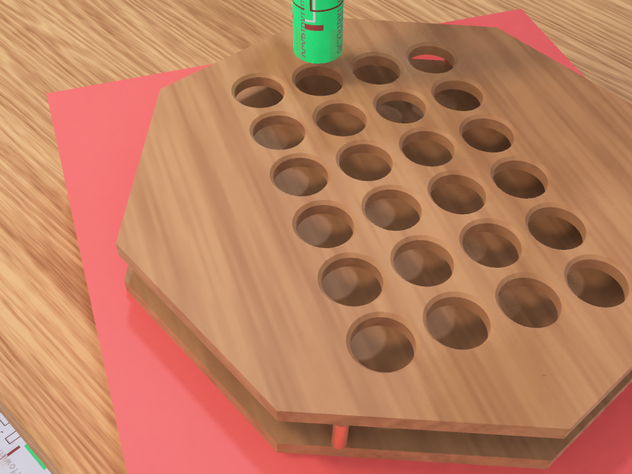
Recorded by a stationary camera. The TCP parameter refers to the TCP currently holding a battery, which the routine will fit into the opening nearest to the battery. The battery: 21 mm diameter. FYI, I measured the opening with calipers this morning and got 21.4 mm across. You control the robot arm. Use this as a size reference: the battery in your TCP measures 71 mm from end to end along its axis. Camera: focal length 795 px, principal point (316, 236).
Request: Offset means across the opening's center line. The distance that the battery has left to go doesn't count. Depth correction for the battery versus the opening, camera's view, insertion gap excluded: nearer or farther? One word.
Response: nearer
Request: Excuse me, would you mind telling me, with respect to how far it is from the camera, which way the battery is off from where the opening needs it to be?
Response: Too far from the camera
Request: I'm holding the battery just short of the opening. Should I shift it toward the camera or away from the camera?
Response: I should shift it toward the camera.
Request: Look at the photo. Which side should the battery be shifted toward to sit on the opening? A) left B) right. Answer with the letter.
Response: B
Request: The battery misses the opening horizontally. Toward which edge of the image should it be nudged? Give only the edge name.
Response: right
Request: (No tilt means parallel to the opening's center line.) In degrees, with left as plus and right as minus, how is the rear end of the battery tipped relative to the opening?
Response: +3°
